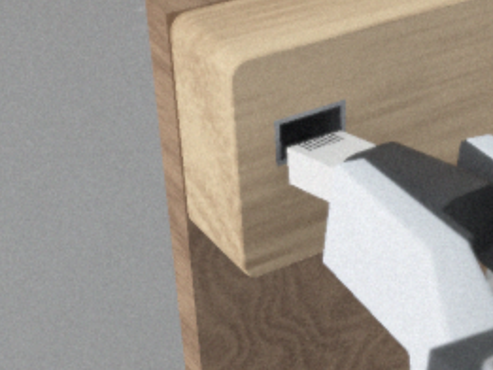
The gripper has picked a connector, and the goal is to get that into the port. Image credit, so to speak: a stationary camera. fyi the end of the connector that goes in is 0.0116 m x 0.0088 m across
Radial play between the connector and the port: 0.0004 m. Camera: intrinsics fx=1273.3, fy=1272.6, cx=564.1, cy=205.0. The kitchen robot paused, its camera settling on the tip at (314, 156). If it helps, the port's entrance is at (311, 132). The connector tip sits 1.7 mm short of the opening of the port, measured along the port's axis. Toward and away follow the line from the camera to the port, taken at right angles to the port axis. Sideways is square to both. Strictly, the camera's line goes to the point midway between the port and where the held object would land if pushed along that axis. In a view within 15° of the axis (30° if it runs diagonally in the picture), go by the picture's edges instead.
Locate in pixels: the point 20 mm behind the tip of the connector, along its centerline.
(389, 189)
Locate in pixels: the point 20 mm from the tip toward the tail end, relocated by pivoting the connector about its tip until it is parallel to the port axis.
(379, 209)
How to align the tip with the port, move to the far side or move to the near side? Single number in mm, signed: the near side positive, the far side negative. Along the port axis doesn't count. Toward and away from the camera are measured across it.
2.6
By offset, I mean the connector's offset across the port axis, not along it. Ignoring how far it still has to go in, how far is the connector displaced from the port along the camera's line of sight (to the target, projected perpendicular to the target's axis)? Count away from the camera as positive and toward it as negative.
+2.6 mm
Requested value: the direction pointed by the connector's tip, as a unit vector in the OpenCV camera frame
[-0.74, -0.30, 0.60]
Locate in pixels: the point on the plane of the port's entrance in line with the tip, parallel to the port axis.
(309, 152)
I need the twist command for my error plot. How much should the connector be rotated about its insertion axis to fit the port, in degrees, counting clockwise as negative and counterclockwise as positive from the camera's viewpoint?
4°
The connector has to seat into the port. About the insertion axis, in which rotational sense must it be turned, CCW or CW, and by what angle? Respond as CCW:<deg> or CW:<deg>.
CCW:4
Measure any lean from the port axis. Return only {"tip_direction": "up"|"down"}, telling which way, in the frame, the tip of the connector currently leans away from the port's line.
{"tip_direction": "down"}
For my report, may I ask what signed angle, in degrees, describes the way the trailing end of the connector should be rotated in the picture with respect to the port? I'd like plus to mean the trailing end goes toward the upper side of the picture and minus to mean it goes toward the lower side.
-11°
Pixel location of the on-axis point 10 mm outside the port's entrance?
(342, 157)
